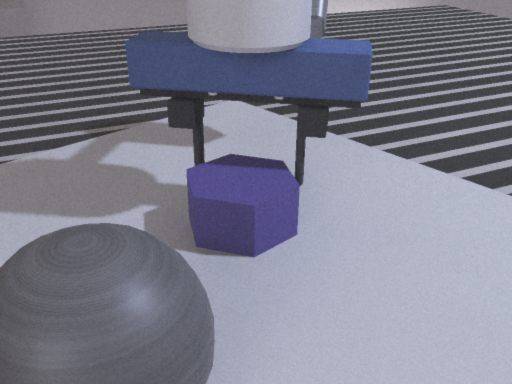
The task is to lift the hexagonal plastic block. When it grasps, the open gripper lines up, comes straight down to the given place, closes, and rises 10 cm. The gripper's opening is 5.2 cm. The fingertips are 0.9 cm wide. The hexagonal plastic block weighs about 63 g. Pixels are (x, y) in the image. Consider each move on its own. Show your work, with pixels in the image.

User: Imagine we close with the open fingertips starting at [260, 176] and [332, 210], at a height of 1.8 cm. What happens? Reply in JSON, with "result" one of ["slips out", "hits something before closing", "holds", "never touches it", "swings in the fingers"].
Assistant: Way in: a finger hits the hexagonal plastic block at [255, 157].
Answer: {"result": "hits something before closing"}

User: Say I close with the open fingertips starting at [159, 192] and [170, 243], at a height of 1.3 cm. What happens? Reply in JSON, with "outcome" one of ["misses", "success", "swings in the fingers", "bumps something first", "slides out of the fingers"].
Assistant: Way in: clear.
Between the pads: nothing. They close 0.9 cm to the side of it.
Answer: {"outcome": "misses"}
